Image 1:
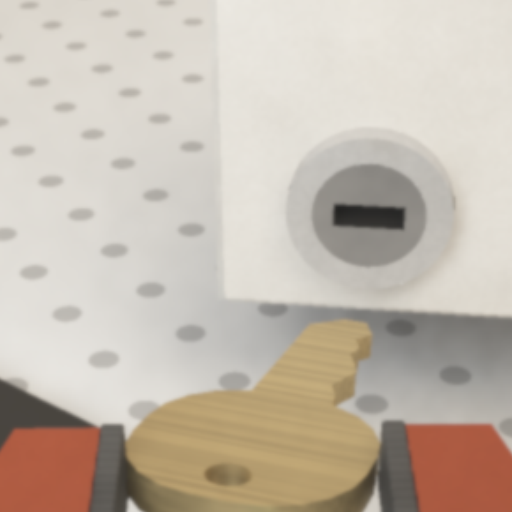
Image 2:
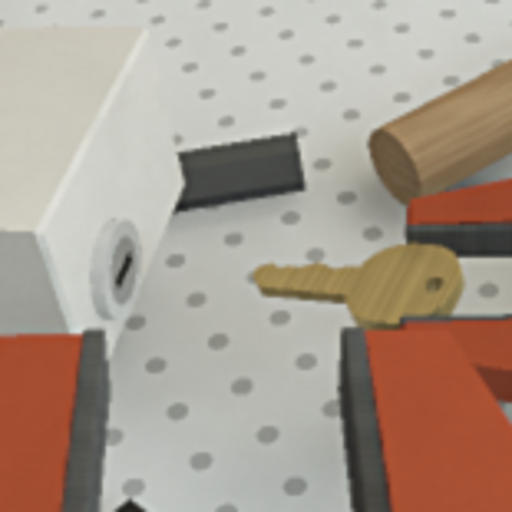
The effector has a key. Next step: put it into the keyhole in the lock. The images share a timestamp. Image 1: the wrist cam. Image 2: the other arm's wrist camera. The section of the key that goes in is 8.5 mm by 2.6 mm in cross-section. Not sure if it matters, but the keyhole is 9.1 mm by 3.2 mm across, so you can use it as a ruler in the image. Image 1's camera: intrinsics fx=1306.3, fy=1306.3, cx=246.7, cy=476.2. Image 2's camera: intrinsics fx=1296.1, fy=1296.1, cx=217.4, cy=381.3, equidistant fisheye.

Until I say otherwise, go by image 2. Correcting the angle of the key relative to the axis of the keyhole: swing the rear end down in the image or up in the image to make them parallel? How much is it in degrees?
up, 0.5 degrees
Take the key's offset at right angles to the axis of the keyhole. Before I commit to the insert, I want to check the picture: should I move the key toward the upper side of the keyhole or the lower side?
Move it toward the lower side in the picture.
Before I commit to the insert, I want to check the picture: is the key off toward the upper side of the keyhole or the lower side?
It's off toward the upper side in the picture.
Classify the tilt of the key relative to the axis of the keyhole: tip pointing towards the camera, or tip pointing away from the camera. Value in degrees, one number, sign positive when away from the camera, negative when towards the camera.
16.9
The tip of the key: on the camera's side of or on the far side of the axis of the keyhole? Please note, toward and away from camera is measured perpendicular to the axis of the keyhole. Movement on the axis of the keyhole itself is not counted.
camera's side
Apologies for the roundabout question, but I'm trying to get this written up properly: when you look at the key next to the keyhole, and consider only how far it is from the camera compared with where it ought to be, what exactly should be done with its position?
Move it farther from the camera
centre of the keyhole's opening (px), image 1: (368, 216)
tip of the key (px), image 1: (354, 332)
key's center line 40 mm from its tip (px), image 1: (224, 497)
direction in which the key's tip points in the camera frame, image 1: [0.34, -0.43, 0.84]
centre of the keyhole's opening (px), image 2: (123, 270)
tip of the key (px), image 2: (256, 275)
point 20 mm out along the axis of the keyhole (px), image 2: (215, 277)
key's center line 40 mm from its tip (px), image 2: (439, 292)
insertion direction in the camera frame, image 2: [-0.95, -0.10, 0.29]
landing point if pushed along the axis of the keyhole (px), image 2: (122, 264)
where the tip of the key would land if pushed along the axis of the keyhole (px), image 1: (370, 206)
